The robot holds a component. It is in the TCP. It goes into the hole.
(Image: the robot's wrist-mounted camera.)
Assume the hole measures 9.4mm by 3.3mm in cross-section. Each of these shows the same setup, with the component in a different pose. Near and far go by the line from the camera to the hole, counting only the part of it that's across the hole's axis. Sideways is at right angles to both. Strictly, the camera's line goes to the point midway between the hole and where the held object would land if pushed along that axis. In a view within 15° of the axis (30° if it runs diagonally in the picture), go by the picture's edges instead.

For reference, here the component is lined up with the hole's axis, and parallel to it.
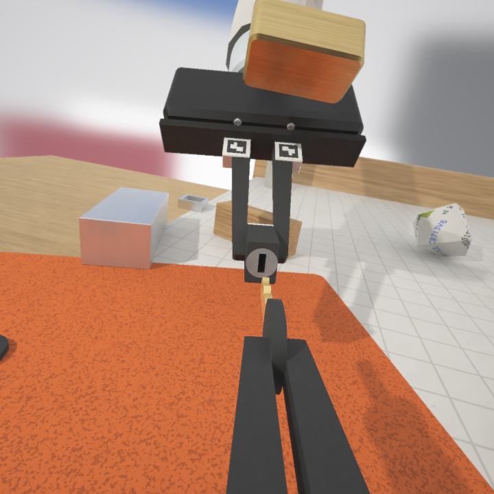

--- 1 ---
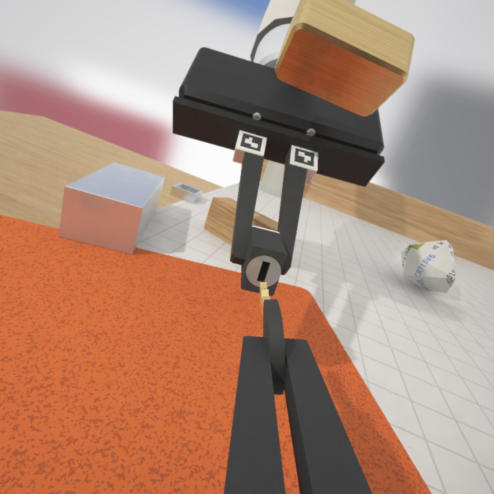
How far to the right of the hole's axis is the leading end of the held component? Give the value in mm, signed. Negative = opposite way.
-1.1
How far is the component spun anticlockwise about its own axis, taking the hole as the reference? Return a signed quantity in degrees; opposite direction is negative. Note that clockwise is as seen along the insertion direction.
16
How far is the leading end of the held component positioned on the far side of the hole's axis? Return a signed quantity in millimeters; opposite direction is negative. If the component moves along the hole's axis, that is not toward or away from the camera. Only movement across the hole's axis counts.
3.5
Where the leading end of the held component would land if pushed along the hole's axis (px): (261, 279)
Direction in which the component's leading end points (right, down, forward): [-0.02, -0.30, 0.95]
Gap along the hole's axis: 7.4 mm

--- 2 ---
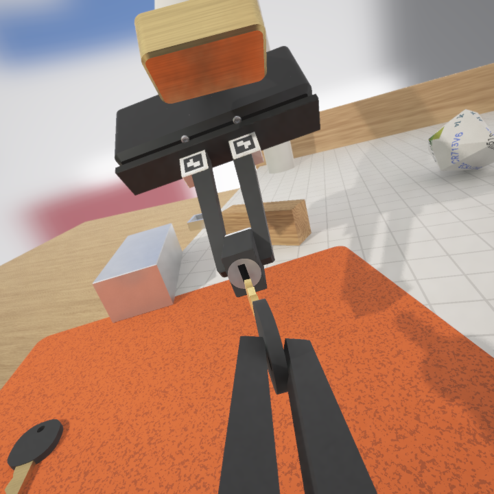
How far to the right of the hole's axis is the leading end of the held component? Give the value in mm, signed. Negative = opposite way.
1.3
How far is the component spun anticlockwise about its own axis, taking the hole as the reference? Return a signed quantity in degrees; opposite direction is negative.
-8
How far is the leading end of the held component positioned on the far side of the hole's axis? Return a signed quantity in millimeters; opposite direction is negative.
-1.2
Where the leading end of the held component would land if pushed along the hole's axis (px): (247, 271)
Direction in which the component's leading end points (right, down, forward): [-0.16, -0.33, 0.93]
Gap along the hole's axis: 12.1 mm

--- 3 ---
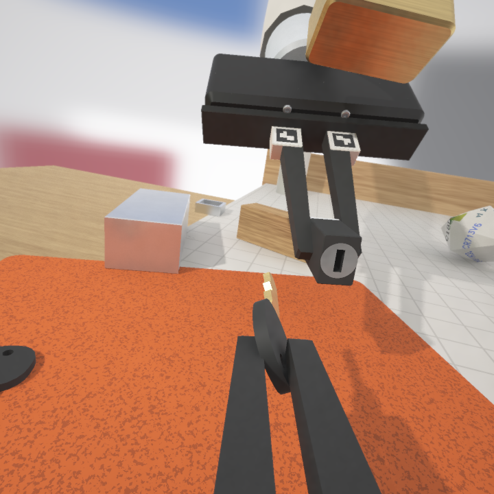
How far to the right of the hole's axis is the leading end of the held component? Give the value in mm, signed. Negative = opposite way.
-27.3
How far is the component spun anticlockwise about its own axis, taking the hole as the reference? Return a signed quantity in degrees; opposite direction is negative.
27
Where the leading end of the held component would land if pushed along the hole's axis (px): (269, 276)
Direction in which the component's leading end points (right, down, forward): [0.03, -0.41, 0.91]
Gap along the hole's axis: 0.7 mm

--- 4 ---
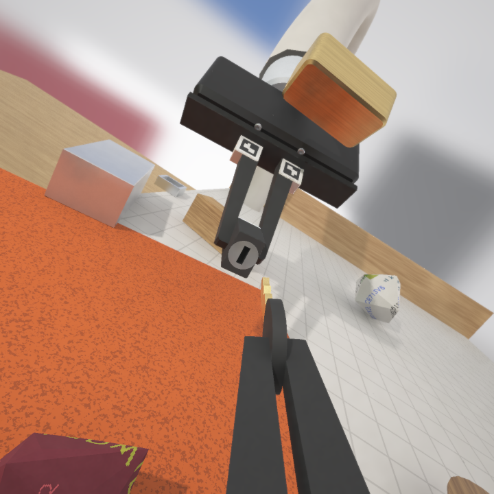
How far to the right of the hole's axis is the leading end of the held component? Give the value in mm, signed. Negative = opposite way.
7.0
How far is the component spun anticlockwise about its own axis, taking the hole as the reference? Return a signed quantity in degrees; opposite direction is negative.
23
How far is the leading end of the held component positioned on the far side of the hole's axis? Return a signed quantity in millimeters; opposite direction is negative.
2.9
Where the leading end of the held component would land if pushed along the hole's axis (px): (258, 258)
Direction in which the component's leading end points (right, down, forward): [-0.01, -0.35, 0.94]
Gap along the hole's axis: 28.4 mm

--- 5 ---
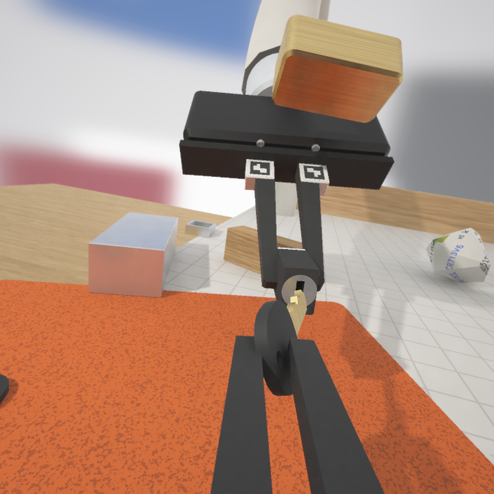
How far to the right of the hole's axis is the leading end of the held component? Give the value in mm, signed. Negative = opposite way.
0.0
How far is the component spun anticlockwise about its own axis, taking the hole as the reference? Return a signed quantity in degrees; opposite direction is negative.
24
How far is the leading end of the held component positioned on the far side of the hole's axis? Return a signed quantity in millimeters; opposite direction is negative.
0.0
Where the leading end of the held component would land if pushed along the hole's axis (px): (299, 291)
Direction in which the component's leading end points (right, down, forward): [0.33, -0.21, 0.92]
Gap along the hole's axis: 5.2 mm

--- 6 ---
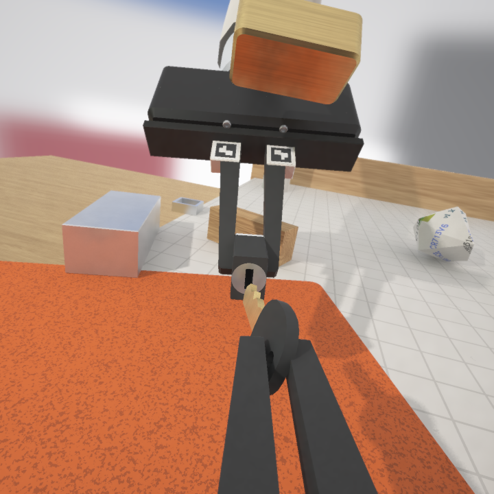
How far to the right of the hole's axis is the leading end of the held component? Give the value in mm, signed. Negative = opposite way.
-0.2
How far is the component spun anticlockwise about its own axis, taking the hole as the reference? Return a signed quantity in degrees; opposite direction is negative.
-19
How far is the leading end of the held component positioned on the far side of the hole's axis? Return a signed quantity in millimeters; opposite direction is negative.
1.4
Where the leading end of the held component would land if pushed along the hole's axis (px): (248, 282)
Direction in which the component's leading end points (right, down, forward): [-0.15, -0.27, 0.95]
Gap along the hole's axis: 7.2 mm
